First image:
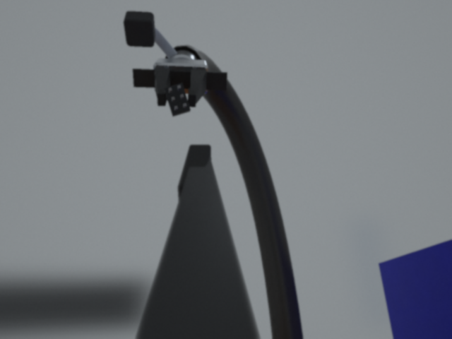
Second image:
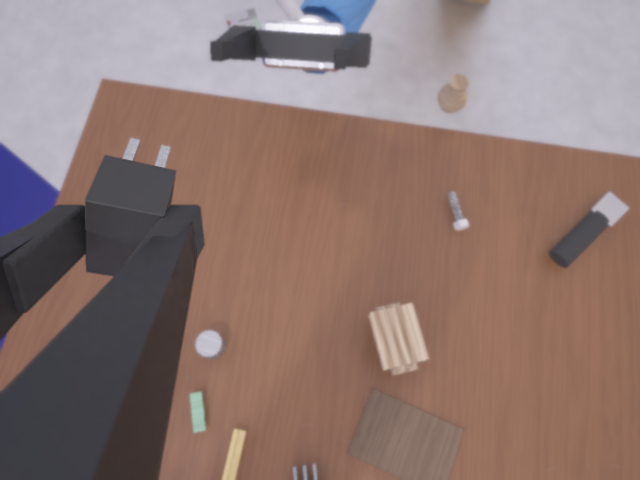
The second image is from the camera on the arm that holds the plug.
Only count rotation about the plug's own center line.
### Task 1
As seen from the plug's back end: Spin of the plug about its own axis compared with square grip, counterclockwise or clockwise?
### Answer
clockwise
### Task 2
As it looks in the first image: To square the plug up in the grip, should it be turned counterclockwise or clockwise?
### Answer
clockwise
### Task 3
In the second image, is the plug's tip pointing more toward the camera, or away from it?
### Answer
away
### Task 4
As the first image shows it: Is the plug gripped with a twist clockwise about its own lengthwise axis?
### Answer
no
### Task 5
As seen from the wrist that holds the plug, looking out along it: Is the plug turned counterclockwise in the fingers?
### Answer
no
